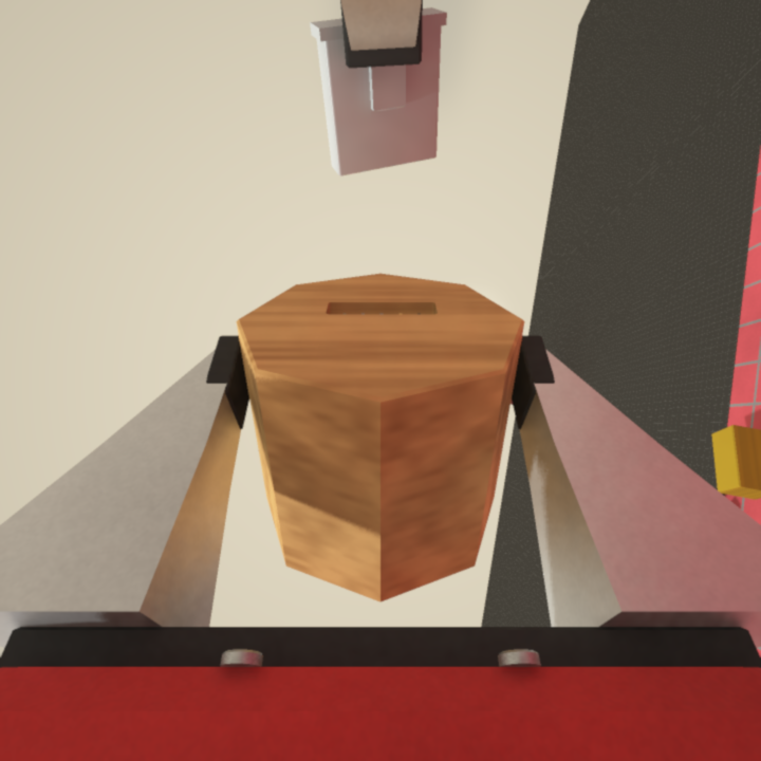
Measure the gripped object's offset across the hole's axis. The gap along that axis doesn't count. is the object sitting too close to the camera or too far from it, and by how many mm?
too far from the camera, 22 mm

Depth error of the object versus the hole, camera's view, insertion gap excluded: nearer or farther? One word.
farther

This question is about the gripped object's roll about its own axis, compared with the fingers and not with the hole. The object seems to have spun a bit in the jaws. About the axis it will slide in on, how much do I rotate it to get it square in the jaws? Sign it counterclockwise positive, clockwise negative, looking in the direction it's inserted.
-19.6°

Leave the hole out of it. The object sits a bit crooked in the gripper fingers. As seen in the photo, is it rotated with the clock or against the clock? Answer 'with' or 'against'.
against

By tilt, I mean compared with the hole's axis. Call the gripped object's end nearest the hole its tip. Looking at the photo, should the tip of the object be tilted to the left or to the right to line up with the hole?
To the left.

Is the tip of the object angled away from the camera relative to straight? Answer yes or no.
yes

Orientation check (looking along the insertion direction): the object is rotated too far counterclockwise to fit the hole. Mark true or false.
True
